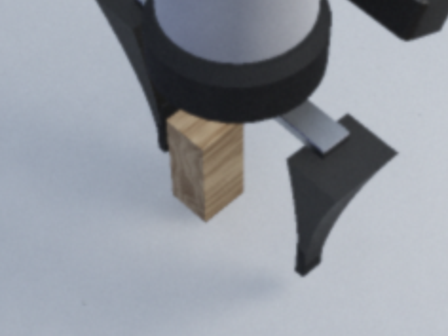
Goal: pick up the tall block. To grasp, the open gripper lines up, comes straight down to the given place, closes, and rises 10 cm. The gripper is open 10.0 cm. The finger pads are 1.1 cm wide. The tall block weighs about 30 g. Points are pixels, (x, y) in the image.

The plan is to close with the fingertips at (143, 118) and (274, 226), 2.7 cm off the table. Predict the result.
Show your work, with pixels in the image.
Way in: clear.
The fingers overlap it by 3.8 cm from their tips.
Width at the pads: 2.6 cm
Once gripped, the pads press on it head-on.
Weight: about 30 g
Center of mass: (206, 158), 0.3 cm horizontally from the middle of where it's gripped
The pads can hold that.
Answer: It's held firmly, and lifts cleanly.
